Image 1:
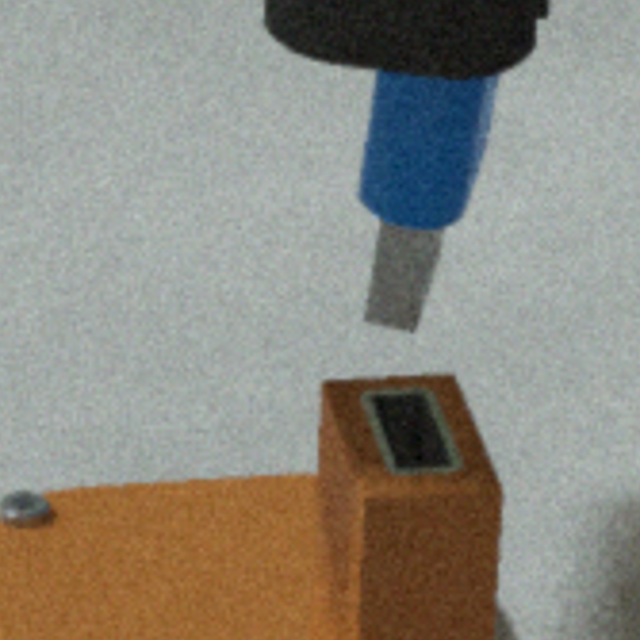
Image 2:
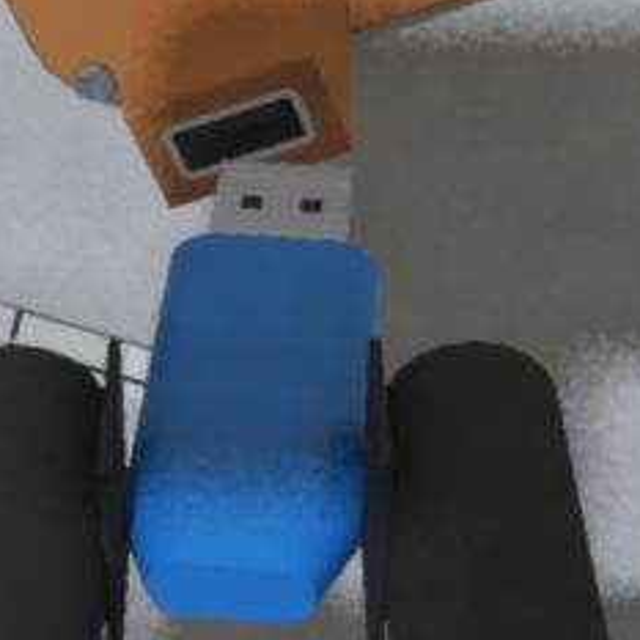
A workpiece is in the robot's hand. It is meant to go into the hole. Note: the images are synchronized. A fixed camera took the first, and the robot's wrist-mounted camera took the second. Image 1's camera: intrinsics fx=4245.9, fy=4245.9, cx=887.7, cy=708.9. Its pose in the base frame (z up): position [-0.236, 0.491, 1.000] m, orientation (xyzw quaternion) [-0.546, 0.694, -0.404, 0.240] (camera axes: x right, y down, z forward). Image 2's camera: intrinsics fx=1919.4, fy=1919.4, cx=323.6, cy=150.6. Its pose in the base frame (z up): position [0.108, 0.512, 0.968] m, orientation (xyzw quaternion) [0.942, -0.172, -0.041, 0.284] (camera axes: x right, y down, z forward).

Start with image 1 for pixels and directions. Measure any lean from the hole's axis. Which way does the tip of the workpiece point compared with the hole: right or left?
Left
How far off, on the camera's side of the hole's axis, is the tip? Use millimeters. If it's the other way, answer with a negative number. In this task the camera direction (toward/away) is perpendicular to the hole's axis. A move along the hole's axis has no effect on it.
-5
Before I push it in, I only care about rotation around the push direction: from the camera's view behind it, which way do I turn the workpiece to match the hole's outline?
Counterclockwise
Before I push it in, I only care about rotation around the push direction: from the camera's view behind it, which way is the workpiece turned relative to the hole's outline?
Clockwise
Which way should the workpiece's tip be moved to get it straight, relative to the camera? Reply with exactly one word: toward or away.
toward
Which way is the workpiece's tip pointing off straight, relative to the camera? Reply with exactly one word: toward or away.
away
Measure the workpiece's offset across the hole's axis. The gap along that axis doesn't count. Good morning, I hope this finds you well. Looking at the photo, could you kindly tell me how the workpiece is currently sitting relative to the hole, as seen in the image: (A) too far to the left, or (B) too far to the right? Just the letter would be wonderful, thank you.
A
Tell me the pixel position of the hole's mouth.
[411, 431]
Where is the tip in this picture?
[402, 289]
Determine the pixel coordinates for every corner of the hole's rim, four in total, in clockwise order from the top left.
[369, 396], [424, 393], [454, 467], [397, 470]
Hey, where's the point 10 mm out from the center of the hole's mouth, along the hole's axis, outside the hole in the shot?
[416, 328]
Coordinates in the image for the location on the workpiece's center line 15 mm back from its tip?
[427, 142]
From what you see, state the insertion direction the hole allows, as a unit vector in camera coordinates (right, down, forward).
[-0.11, 0.82, 0.56]
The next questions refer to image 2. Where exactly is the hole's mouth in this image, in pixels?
[239, 134]
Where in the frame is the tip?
[287, 181]
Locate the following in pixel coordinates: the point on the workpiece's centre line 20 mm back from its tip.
[265, 338]
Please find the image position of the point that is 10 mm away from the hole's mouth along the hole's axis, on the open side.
[237, 194]
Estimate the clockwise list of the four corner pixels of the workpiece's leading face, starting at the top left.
[221, 158], [354, 166], [353, 204], [222, 195]
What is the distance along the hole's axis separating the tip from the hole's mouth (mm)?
11
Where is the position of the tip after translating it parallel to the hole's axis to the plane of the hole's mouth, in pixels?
[287, 116]
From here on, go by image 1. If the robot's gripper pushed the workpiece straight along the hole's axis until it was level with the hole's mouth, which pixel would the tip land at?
[396, 401]
